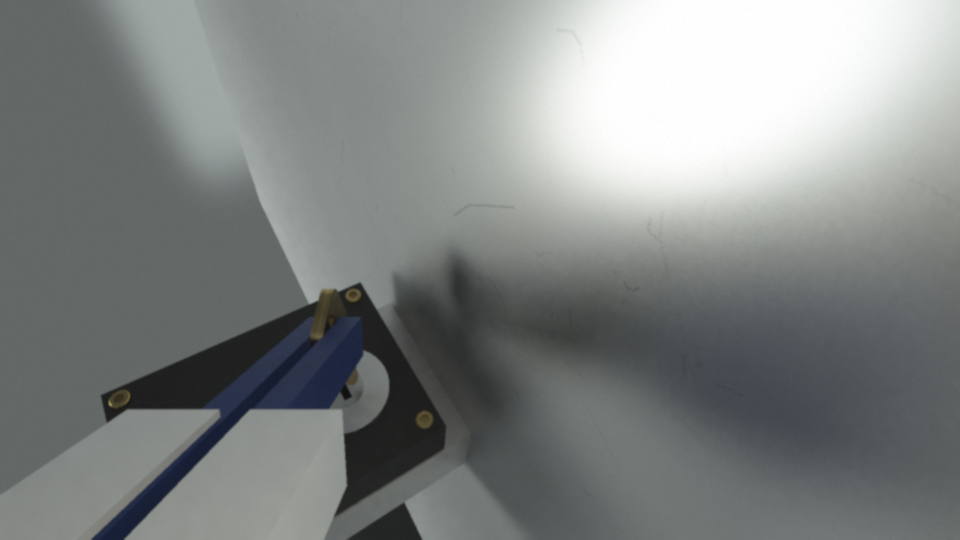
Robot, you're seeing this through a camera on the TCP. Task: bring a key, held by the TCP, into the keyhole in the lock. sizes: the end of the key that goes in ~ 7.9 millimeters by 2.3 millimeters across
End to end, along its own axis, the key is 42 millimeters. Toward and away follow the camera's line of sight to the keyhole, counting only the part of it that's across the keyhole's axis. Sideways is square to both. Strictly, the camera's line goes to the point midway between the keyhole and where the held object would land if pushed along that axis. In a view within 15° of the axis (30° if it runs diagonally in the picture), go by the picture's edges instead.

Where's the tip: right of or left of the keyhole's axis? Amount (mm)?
Right, 4.6 mm
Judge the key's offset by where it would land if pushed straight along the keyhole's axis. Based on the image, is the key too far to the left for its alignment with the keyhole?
No
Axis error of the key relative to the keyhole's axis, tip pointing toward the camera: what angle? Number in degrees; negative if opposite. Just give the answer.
2
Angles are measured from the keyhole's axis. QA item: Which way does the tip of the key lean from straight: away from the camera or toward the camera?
The tip leans 2° toward the camera.
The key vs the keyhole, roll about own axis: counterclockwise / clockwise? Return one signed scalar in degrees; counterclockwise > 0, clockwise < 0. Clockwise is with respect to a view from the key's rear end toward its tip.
-33
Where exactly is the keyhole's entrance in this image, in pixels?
x=343, y=388
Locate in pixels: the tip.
x=354, y=377
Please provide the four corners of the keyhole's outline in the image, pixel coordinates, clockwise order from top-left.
x=334, y=380, x=342, y=376, x=352, y=396, x=344, y=400
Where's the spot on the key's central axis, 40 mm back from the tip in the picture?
x=324, y=316
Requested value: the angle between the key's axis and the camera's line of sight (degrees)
28 deg
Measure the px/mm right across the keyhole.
3.0
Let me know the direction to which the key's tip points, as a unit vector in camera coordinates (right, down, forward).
[0.00, 0.60, 0.80]
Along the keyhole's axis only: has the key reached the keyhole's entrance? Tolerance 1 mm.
No
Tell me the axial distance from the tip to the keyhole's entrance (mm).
7.1 mm
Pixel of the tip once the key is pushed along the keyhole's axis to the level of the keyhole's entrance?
x=357, y=385
